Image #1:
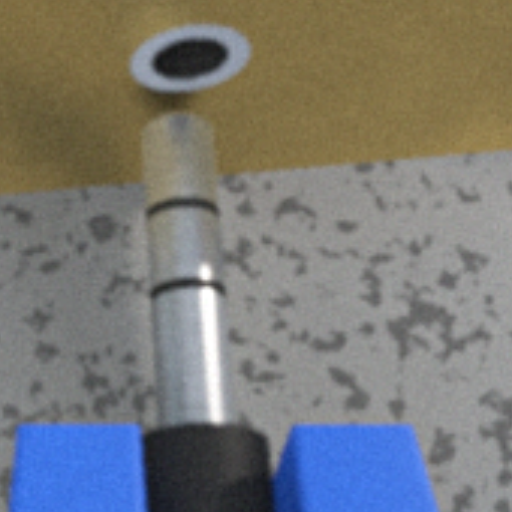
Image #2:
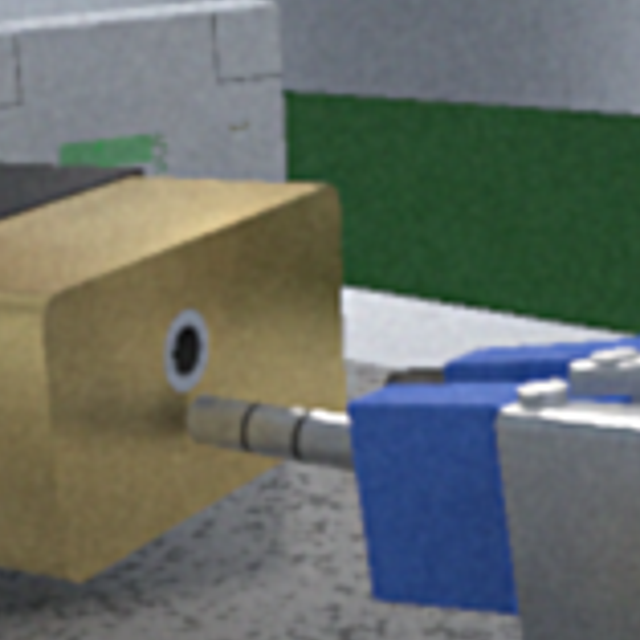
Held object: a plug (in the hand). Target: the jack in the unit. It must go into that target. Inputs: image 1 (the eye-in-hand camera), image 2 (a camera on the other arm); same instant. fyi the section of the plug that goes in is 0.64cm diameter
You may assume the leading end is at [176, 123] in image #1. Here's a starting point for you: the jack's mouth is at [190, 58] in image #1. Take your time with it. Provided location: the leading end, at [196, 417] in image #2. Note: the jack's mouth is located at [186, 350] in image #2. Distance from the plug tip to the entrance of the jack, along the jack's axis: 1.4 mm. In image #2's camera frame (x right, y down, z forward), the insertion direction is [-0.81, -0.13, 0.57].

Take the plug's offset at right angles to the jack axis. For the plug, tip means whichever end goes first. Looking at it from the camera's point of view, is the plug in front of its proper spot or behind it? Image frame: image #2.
behind

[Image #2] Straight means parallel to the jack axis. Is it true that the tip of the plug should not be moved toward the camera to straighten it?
No

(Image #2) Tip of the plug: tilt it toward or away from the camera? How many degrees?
Toward, 4°

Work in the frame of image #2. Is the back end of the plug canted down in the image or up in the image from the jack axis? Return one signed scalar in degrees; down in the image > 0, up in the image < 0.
2

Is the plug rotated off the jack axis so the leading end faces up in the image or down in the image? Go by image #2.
up
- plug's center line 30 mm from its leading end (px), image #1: [198, 445]
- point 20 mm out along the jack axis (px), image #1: [225, 271]
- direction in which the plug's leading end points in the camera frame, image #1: [0.00, -0.89, 0.45]
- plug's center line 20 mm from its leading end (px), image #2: [331, 441]
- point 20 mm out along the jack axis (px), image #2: [327, 366]
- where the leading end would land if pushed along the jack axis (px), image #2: [187, 416]
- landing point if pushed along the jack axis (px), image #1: [174, 110]

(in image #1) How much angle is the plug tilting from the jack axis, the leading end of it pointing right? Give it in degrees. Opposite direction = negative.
4

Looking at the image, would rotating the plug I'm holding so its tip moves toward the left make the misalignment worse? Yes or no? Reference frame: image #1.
No
